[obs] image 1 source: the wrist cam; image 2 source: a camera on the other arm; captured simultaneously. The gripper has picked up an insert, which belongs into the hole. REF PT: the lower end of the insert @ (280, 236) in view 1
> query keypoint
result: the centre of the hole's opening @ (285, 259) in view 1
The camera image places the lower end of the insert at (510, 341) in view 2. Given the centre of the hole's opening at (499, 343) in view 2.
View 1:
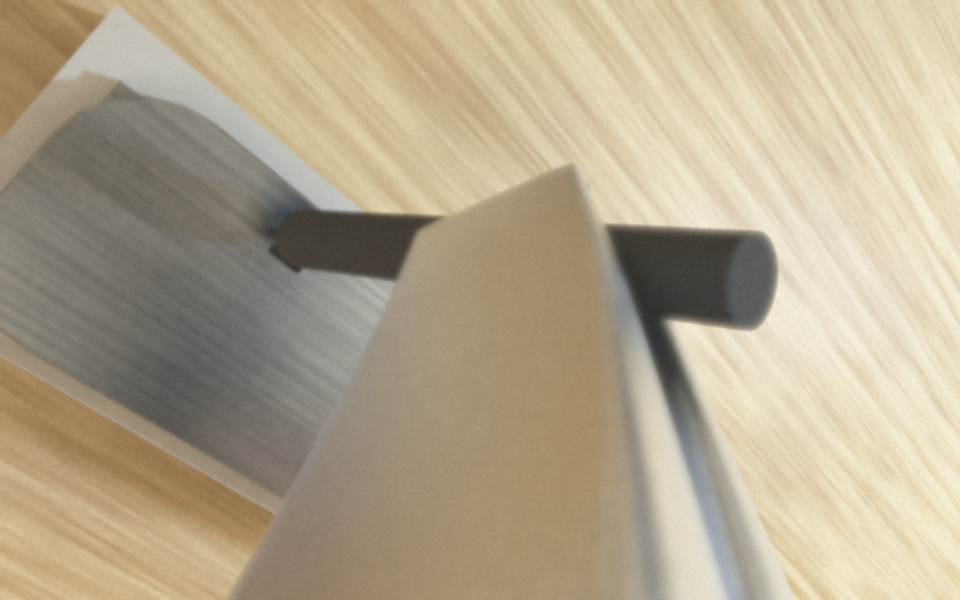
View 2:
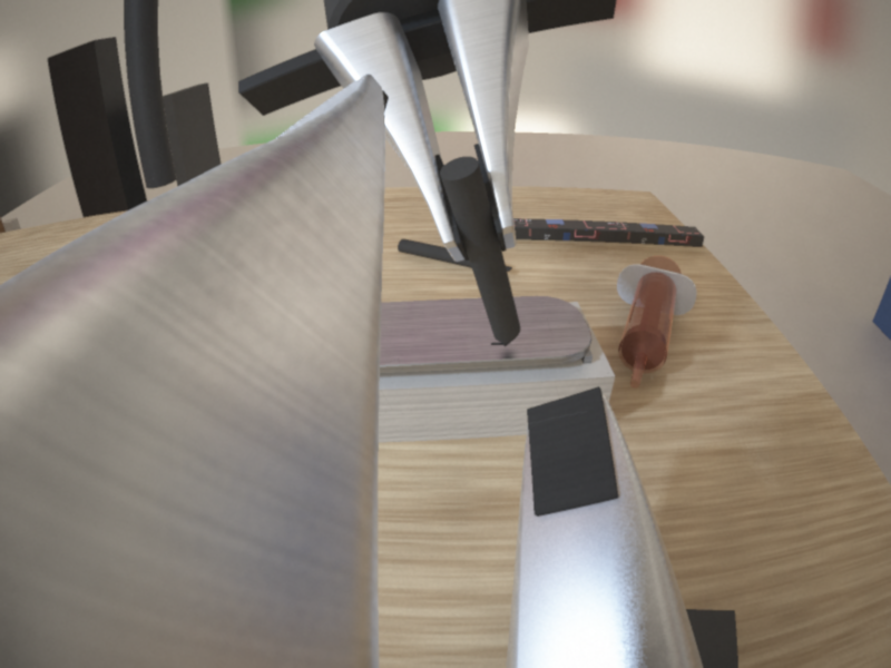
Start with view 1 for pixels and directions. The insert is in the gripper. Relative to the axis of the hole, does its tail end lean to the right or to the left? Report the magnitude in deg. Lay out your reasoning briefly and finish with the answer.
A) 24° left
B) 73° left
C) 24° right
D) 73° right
Tip at (280, 236)
50 mm back along its center line: (547, 261)
If it were straight, that would be at (368, 321)
The difference has a component of 195.1 px to the right
At about 9.74 px/mm, that's 195.1 / 9.74 = 20.0 mm
Its tail end leans asin(20.0 / 50) = 24° that way, so its tip points to the left
Final answer: C
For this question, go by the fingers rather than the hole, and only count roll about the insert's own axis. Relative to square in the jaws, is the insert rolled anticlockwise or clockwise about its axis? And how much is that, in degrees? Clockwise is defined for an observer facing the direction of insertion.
31° anticlockwise
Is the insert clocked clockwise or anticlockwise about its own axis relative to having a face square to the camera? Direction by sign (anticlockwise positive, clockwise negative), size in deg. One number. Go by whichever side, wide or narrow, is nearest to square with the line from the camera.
-1
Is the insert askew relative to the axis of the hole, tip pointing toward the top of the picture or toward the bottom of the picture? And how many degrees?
4° down
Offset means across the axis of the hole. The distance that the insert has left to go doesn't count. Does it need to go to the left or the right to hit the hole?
right
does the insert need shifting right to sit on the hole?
yes
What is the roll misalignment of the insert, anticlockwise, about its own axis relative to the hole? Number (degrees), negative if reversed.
31
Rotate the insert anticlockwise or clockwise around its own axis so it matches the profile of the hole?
Clockwise
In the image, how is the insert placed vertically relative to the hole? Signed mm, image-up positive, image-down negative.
+3.8 mm
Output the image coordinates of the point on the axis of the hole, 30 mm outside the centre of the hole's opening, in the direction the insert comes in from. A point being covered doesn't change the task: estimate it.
(327, 304)
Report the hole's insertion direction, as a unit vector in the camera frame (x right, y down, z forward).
[-0.38, -0.22, 0.90]
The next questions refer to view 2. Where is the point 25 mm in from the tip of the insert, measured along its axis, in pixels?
(497, 295)
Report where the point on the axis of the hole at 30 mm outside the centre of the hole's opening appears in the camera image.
(503, 264)
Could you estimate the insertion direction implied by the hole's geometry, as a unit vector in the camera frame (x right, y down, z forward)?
[0.02, 0.82, 0.57]
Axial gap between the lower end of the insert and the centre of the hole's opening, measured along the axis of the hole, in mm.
2.3 mm
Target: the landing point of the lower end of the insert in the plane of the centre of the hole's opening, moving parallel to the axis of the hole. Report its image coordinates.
(509, 347)
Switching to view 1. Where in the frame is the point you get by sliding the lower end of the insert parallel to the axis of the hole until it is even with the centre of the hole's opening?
(278, 234)
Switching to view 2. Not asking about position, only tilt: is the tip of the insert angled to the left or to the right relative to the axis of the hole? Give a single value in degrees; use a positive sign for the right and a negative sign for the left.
11
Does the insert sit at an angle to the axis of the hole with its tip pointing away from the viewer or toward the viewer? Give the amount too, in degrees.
21° away
